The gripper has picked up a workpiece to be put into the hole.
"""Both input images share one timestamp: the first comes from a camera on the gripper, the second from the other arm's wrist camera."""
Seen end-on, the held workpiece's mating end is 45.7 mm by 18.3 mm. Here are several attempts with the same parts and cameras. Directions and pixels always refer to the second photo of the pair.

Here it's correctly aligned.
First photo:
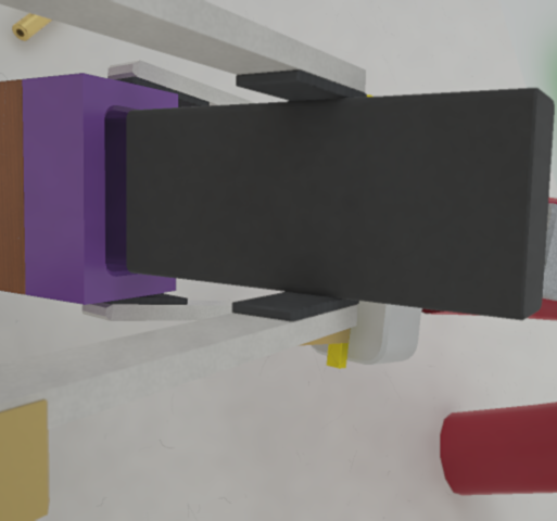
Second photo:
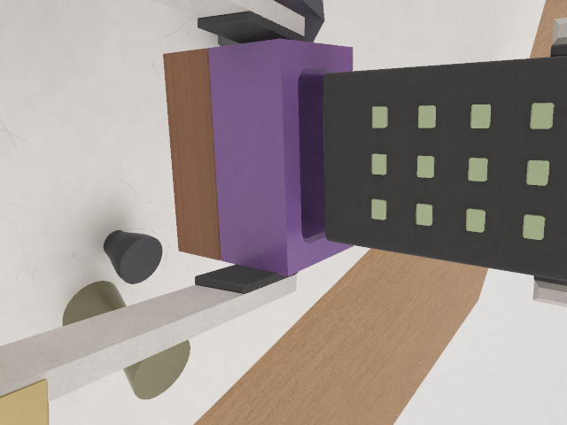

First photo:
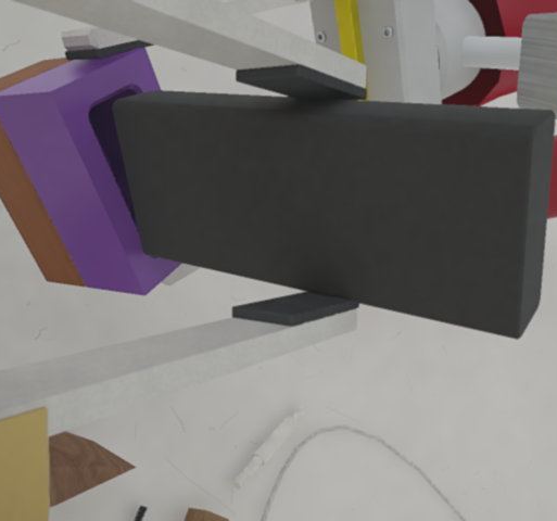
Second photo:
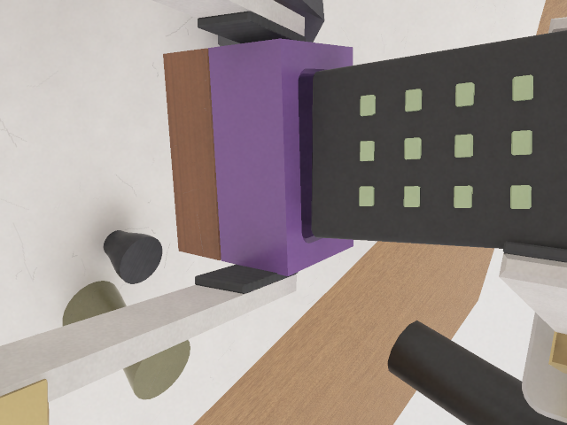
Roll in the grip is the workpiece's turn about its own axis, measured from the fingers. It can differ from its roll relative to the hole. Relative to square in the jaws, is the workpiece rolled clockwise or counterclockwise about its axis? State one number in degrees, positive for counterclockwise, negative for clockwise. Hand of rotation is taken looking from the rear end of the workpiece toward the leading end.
20
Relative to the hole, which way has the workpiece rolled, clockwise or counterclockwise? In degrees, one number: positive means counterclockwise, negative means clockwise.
-10
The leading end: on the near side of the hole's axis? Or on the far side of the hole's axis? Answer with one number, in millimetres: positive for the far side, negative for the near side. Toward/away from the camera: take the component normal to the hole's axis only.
0
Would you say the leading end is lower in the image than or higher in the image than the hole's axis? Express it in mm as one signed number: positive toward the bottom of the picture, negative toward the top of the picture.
0
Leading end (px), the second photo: (328, 156)
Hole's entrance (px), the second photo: (321, 156)
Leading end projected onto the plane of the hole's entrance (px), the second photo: (321, 156)
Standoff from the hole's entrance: 2 mm

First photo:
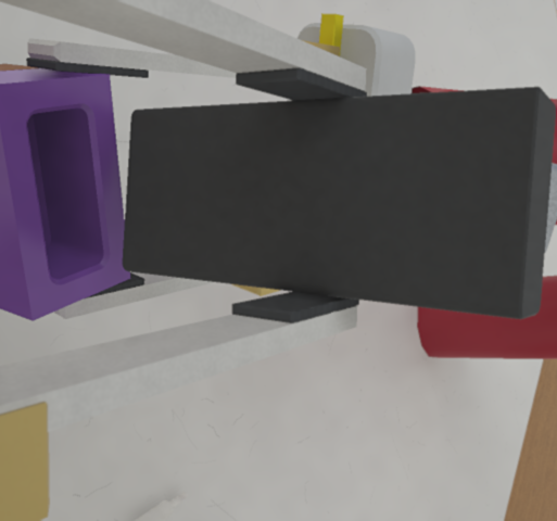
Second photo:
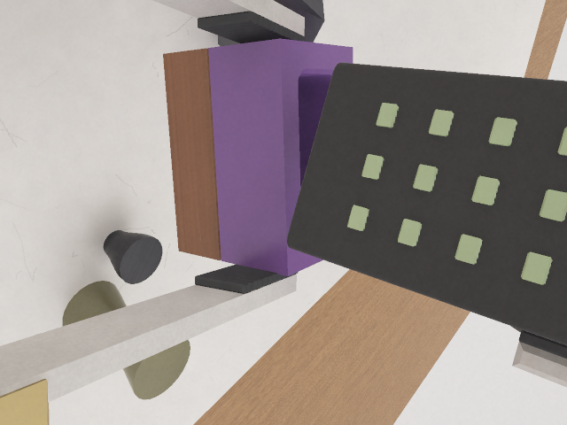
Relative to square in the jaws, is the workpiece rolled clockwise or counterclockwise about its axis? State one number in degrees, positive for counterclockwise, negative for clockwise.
-4
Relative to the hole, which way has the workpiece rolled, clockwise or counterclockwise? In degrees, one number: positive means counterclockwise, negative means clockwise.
-19
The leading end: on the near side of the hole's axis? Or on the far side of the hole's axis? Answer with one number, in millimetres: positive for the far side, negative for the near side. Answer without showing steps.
-16
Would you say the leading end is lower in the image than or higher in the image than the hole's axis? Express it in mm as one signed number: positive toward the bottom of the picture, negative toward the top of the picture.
1
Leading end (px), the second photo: (328, 161)
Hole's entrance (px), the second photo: (321, 156)
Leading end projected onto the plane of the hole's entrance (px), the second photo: (287, 159)
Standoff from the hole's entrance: 13 mm

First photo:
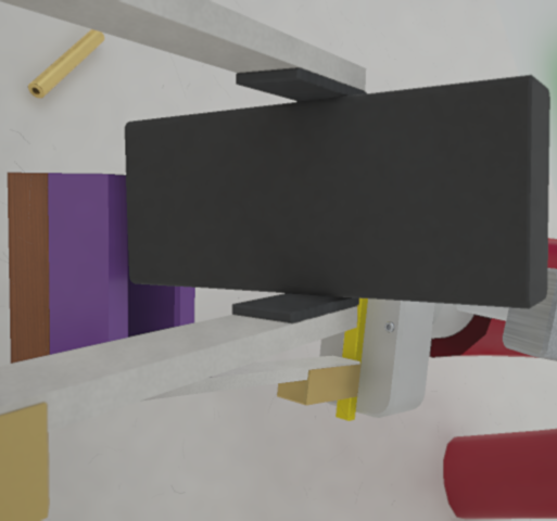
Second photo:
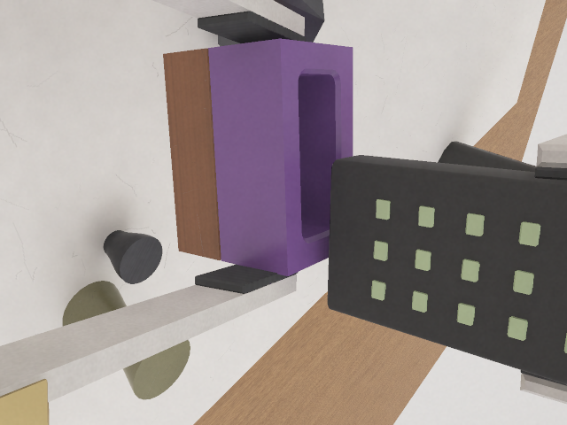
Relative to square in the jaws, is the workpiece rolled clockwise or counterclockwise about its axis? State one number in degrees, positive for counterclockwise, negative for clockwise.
0
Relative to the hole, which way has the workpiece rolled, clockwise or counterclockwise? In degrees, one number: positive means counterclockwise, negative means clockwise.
0
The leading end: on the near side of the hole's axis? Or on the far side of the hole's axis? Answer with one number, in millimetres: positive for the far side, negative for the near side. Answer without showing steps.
11
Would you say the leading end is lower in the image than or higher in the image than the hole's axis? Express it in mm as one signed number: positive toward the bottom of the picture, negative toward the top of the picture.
21
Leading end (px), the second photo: (344, 231)
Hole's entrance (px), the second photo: (321, 156)
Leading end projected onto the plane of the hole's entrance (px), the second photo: (333, 230)
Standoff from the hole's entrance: 4 mm

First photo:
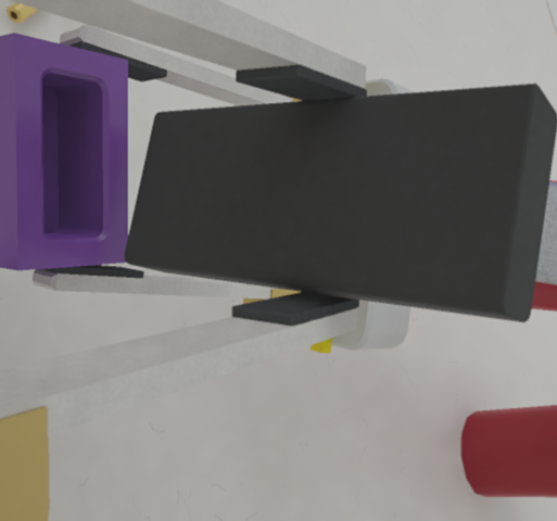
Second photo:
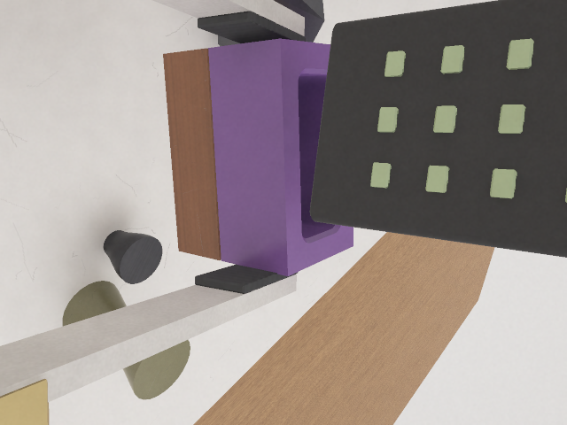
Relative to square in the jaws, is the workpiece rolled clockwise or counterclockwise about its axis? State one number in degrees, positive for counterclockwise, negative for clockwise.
-15
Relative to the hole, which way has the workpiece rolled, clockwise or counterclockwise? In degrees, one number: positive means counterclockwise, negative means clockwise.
-15
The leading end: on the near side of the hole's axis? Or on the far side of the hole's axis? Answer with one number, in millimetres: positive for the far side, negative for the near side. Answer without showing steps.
-18
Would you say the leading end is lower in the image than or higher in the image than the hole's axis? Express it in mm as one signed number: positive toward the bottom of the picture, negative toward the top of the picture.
-7
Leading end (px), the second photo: (340, 128)
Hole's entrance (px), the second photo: (321, 156)
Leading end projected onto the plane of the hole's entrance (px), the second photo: (284, 127)
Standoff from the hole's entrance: 17 mm
